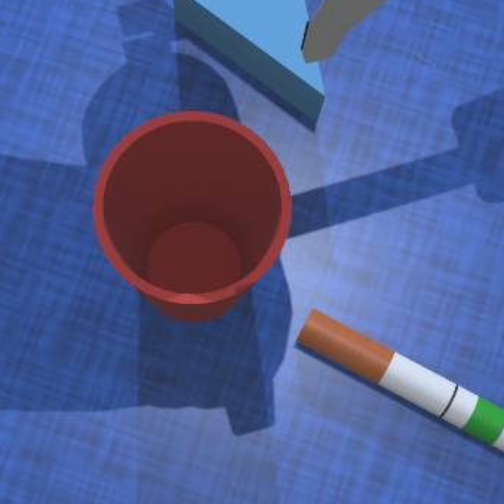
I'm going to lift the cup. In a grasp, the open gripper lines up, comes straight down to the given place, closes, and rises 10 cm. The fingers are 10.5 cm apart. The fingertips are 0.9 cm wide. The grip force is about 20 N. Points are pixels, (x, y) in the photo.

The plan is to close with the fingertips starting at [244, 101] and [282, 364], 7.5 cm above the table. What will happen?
It slips out as the fingers close.
